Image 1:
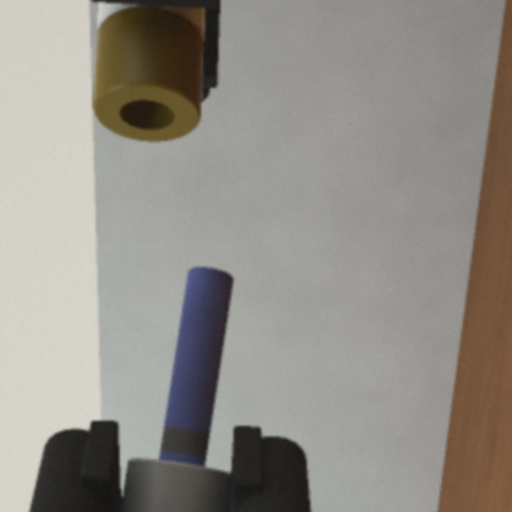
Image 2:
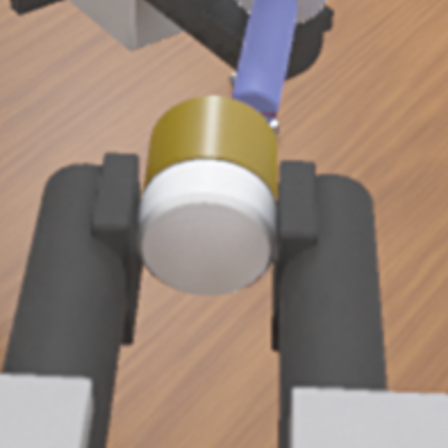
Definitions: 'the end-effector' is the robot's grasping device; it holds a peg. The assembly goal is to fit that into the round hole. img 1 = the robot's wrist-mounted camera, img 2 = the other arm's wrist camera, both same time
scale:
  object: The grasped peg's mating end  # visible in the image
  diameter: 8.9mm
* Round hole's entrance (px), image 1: (147, 115)
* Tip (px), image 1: (211, 273)
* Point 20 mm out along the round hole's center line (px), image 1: (142, 215)
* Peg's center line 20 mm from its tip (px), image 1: (195, 376)
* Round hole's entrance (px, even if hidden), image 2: (213, 147)
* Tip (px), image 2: (253, 110)
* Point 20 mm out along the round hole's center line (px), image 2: (218, 74)
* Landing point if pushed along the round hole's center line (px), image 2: (249, 212)
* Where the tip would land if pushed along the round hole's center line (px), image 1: (216, 135)
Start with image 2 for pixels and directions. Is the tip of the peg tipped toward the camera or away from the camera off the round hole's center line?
Away
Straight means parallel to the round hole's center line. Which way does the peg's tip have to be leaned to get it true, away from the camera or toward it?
Toward
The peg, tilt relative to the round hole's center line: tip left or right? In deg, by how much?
Left, 6°
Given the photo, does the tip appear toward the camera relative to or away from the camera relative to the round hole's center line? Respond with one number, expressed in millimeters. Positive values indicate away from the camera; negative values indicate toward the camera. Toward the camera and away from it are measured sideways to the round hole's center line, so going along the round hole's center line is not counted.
13.0
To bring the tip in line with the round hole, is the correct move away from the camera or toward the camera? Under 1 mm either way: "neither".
Toward
